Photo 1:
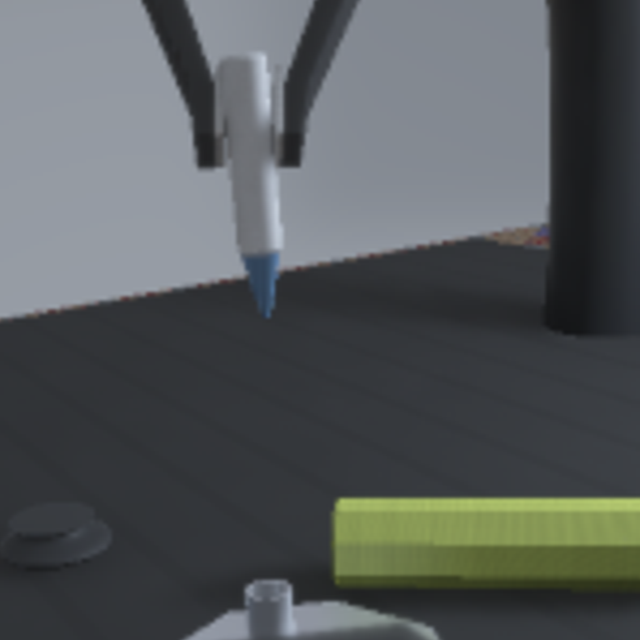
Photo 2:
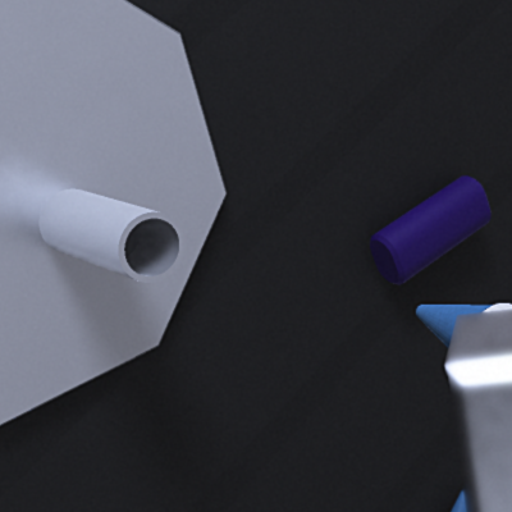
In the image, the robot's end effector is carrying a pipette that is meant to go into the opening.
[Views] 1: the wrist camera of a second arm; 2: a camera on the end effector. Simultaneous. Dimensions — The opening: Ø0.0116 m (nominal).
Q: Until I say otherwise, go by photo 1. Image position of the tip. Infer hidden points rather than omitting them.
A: (266, 317)
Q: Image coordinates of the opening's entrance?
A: (268, 589)
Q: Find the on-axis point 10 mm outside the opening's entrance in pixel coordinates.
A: (266, 559)
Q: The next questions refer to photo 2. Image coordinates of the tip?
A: (421, 311)
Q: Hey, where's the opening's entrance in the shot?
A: (152, 247)
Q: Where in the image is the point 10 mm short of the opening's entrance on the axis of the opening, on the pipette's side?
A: (178, 255)
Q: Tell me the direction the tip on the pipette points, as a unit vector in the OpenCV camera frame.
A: [-0.68, -0.22, 0.70]
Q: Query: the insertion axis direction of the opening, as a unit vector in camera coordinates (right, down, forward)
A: [-0.72, -0.16, 0.67]
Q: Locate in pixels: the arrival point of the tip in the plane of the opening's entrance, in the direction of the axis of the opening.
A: (153, 229)
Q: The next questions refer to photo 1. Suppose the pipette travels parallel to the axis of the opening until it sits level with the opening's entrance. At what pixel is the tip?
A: (279, 590)
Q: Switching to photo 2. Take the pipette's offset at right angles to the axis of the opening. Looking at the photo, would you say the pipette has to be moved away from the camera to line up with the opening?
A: Yes
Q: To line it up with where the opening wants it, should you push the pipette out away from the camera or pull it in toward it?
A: Push out
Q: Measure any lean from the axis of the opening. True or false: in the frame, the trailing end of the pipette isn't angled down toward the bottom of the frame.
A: False
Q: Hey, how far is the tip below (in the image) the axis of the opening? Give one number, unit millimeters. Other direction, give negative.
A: -3.3
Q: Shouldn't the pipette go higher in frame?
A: No
